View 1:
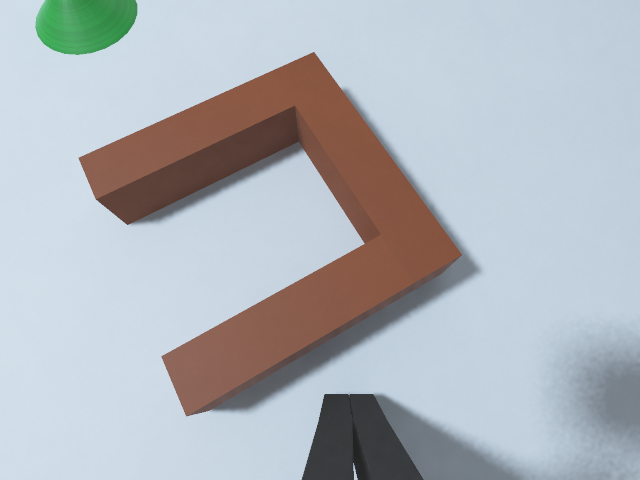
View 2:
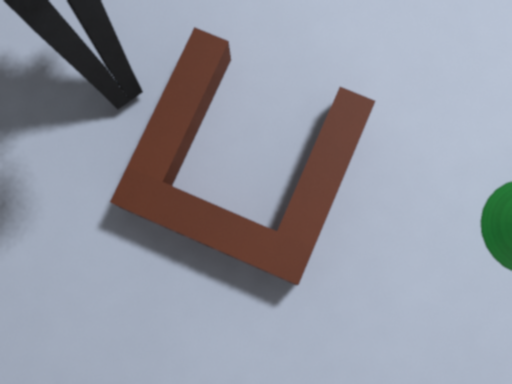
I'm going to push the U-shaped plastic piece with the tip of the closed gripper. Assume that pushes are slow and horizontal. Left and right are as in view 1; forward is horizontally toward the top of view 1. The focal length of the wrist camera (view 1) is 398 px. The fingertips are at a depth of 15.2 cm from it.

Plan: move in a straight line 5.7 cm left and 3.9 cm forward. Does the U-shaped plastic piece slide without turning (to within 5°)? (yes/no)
no

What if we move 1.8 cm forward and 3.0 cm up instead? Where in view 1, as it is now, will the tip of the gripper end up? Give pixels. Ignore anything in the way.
[353, 359]

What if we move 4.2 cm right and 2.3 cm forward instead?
[451, 349]

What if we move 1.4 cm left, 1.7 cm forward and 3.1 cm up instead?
[310, 363]
